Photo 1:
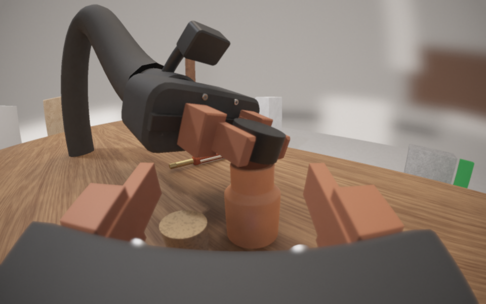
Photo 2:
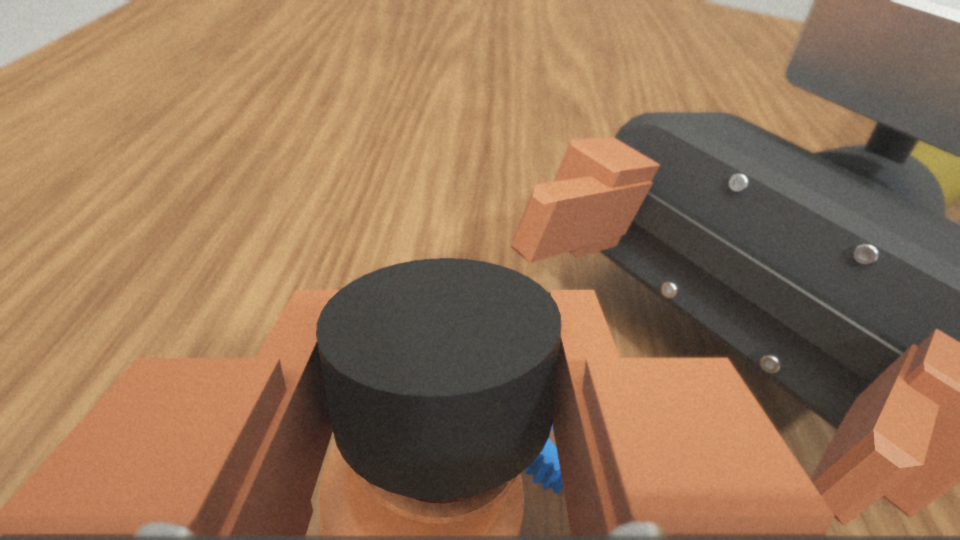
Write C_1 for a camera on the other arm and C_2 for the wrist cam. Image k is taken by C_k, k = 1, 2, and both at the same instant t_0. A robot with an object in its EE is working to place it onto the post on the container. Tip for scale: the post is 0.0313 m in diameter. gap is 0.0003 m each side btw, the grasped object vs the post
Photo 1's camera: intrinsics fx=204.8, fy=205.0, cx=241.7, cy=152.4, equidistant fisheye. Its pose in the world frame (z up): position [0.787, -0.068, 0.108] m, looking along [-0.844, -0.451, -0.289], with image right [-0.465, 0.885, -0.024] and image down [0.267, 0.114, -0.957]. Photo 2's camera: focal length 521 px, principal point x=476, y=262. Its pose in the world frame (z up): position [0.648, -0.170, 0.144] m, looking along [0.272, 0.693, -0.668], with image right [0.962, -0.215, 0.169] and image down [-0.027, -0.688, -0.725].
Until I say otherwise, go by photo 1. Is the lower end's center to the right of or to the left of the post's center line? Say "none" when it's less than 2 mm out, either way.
none
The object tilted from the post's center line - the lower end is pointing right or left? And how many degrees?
Left, 18°
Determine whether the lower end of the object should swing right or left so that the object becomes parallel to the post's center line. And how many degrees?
Right, 18°
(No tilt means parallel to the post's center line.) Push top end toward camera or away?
away
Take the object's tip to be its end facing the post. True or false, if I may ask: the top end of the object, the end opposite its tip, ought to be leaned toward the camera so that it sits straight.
False
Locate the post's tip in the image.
x=252, y=162
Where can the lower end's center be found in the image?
x=252, y=152
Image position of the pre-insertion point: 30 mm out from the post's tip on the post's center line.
x=251, y=119
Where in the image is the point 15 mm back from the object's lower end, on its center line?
x=258, y=132
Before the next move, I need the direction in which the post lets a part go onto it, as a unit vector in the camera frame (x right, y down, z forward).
[0.02, 0.96, 0.29]
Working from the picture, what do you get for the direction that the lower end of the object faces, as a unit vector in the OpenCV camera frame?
[-0.28, 0.91, 0.32]
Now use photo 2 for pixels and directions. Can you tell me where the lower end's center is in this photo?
x=443, y=407
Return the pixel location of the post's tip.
x=438, y=429
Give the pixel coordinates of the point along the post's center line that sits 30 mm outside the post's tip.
x=464, y=318
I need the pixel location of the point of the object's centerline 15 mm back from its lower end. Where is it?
x=441, y=333
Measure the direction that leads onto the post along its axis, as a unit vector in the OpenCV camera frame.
[-0.17, 0.72, 0.67]
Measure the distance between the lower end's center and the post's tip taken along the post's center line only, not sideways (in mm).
7.4 mm
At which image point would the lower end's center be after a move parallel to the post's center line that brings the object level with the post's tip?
x=438, y=429
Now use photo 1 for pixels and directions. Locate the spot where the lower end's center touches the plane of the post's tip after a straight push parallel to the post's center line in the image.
x=252, y=162
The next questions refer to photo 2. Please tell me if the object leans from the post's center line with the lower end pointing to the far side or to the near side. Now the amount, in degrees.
Near side, 13°
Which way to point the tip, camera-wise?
Away from the camera.
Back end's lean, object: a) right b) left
b
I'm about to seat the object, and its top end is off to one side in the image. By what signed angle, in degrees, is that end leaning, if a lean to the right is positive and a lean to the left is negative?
-12°
